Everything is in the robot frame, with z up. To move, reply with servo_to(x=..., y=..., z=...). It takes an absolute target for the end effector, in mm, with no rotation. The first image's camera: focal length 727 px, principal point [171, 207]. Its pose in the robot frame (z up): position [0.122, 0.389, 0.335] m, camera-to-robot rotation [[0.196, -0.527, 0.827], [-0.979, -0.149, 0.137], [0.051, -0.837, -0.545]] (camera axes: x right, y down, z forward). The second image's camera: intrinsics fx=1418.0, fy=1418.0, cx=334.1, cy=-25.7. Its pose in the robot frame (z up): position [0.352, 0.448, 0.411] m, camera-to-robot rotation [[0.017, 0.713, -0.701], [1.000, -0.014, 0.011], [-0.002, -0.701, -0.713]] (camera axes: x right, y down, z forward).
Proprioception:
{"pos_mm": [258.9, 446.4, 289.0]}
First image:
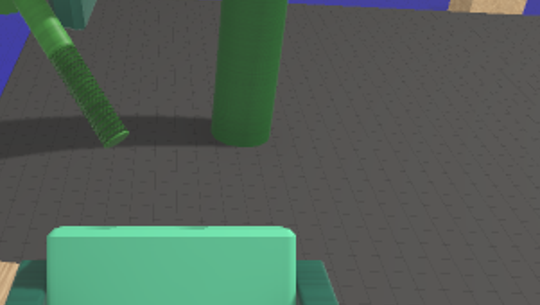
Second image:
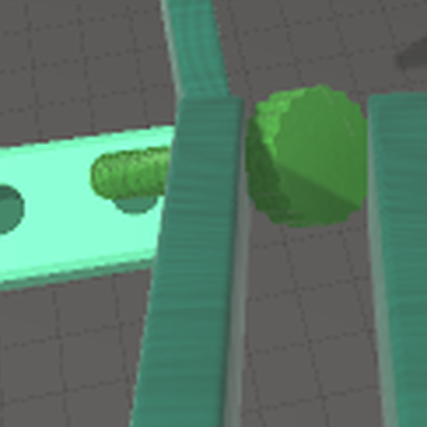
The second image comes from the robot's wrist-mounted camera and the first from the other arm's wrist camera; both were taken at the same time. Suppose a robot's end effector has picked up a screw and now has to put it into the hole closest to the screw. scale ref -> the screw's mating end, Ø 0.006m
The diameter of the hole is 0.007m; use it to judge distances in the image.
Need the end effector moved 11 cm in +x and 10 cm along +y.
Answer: servo_to(x=368.9, y=546.4, z=289.0)
